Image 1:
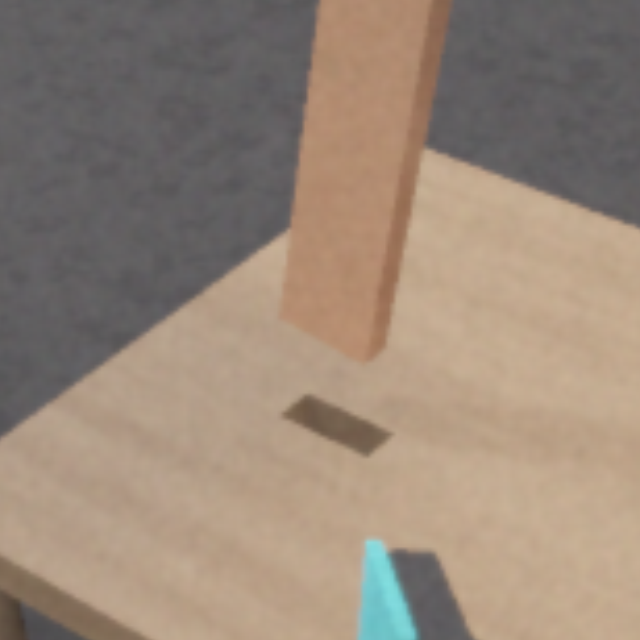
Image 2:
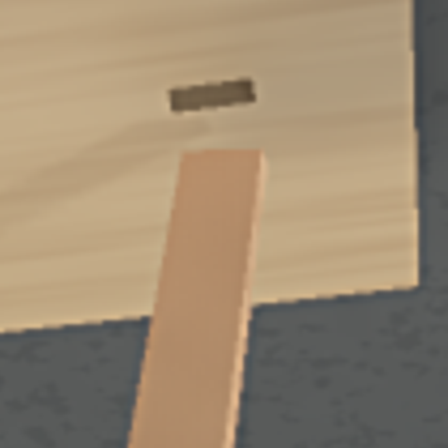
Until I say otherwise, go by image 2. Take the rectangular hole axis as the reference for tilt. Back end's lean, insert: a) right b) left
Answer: b
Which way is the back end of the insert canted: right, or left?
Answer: It's canted left.
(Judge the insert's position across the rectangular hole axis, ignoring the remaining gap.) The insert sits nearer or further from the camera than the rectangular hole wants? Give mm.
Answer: Further, 1 mm.
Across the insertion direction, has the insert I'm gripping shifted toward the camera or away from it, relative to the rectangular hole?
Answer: It has shifted away from the camera.
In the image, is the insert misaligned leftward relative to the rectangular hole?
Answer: No
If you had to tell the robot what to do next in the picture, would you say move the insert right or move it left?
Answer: I'd say move it left.
